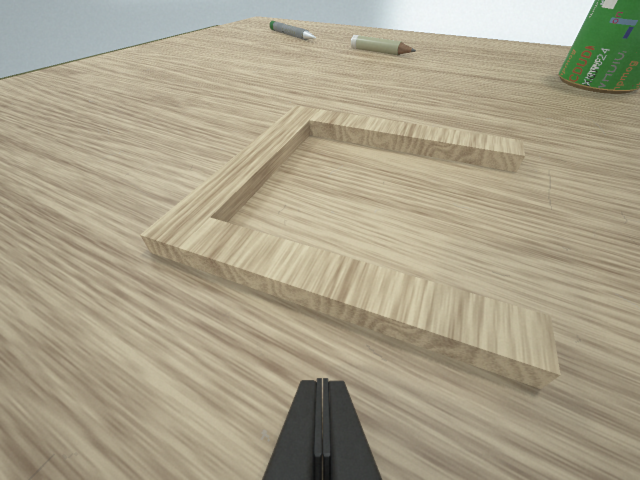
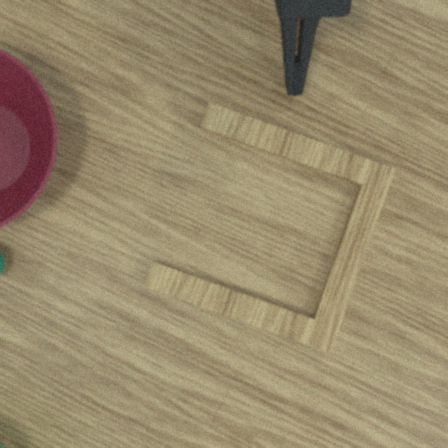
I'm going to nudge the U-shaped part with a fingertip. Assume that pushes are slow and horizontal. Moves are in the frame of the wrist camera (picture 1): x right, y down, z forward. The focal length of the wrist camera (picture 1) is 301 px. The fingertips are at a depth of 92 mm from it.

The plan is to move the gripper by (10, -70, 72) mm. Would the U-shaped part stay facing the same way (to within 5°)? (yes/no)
yes

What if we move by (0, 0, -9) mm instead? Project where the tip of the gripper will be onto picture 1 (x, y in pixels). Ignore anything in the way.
(322, 422)

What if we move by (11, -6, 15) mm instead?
(353, 364)

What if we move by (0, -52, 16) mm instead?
(322, 236)

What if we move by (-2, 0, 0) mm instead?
(316, 404)
